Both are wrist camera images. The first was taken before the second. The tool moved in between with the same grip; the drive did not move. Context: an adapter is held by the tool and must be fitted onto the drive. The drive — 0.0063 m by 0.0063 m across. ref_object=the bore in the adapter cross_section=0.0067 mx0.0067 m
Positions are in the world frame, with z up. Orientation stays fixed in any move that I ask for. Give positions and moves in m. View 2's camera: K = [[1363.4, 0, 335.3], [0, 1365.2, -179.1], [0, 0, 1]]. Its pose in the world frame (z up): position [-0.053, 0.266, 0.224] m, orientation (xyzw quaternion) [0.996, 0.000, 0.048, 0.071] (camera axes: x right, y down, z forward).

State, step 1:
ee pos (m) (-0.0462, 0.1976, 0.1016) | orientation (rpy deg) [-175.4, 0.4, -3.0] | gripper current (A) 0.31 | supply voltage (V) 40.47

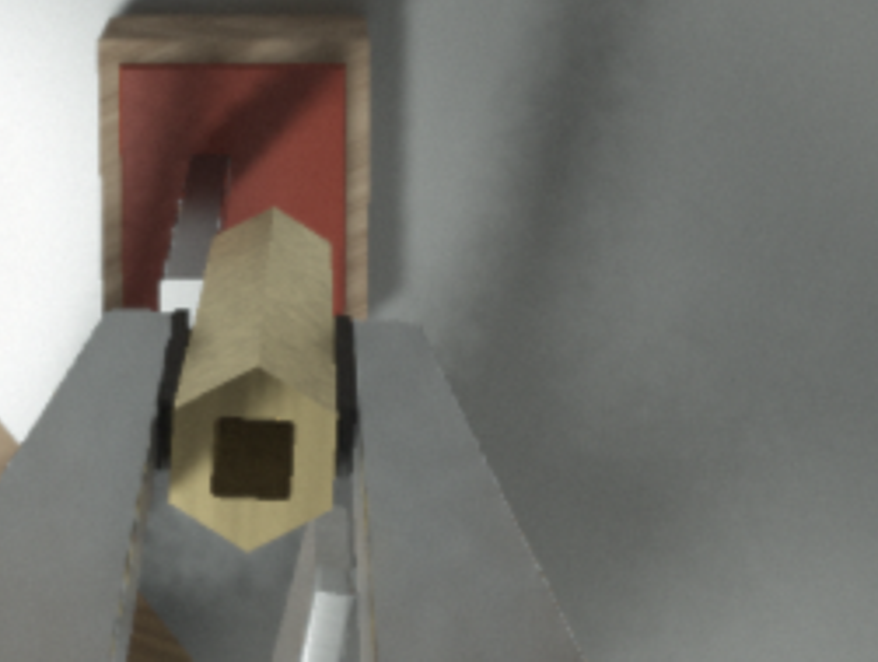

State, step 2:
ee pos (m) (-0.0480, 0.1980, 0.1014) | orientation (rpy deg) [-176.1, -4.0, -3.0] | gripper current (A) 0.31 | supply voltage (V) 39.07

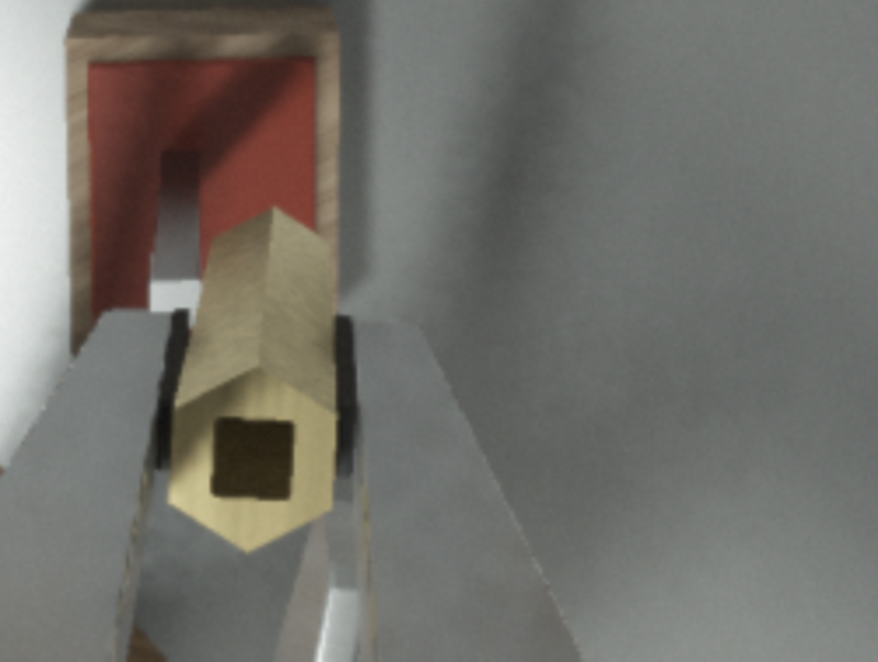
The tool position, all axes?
(-0.0480, 0.1980, 0.1014)
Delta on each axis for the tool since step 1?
(-0.0018, 0.0004, -0.0002)
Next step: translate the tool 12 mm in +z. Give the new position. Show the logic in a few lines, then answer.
Now at (-0.0480, 0.1980, 0.1014)
Move by (0.0000, 0.0000, 0.0120)
x: -0.0480 + 0.0000 = -0.0480
y: 0.1980 + 0.0000 = 0.1980
z: 0.1014 + 0.0120 = 0.1134
Answer: (-0.0480, 0.1980, 0.1134)
